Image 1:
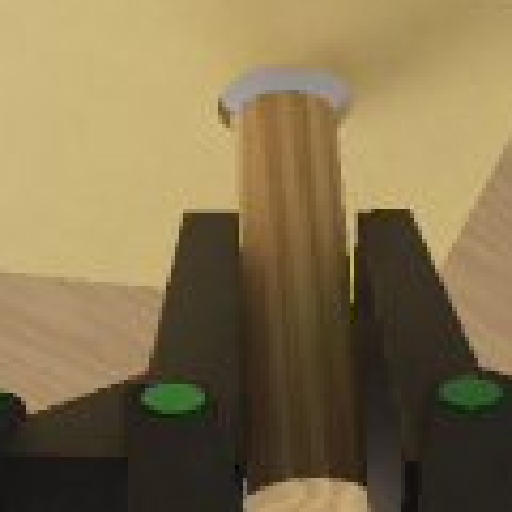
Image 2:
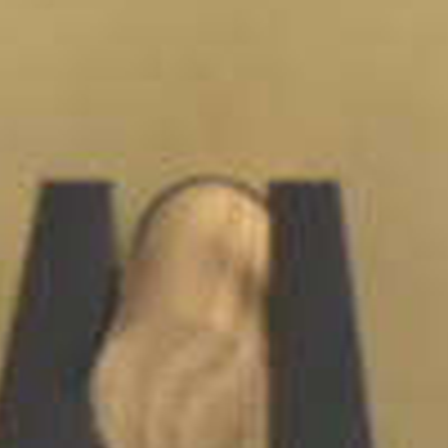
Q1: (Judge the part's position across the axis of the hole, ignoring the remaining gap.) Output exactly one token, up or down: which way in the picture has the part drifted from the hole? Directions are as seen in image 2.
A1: up
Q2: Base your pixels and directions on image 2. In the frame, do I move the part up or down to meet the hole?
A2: down
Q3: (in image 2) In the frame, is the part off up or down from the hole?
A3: up
